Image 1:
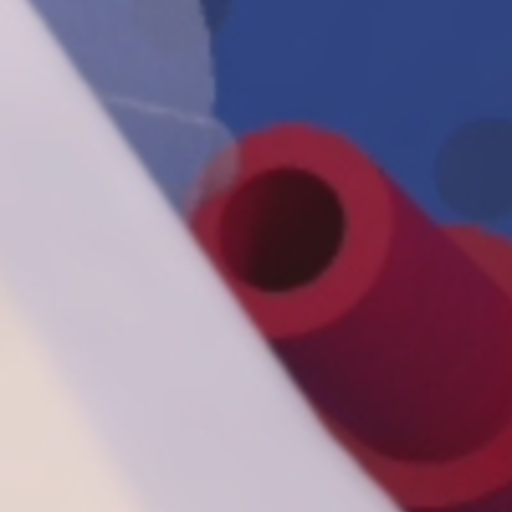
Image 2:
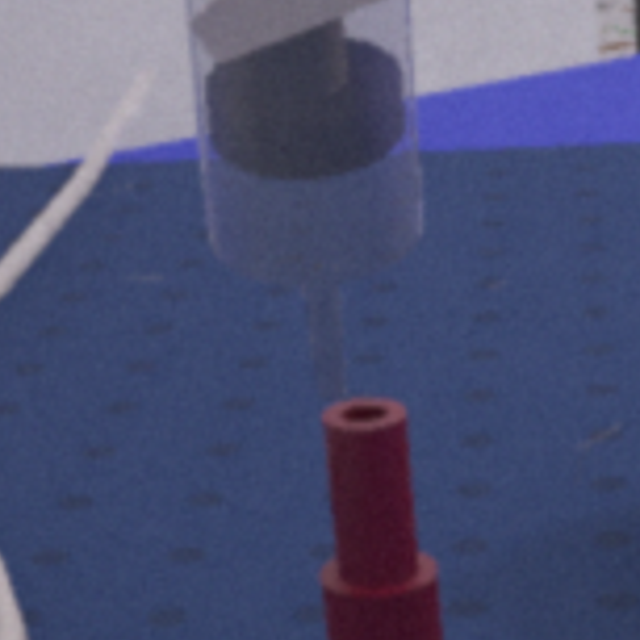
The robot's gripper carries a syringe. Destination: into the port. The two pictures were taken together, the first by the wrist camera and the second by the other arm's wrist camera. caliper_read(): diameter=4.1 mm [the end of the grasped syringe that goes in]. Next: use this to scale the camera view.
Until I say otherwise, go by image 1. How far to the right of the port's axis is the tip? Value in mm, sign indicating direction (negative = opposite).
-2.2

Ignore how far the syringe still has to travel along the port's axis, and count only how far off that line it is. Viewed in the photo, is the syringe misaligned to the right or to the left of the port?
Left

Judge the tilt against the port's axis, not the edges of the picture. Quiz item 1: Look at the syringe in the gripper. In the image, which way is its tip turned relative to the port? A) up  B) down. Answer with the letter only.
A

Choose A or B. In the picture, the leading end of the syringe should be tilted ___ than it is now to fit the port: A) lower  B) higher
A

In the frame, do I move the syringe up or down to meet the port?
down

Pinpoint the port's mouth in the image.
[280, 229]

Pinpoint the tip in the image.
[203, 158]

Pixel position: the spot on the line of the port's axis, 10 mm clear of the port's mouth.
[195, 151]

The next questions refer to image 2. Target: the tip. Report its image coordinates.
[331, 392]

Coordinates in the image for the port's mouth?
[364, 413]

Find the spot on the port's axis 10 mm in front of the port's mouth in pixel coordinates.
[357, 329]

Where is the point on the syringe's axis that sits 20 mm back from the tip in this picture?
[317, 240]

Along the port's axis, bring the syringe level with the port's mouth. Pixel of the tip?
[333, 412]

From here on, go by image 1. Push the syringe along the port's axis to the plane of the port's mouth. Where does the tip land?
[223, 176]
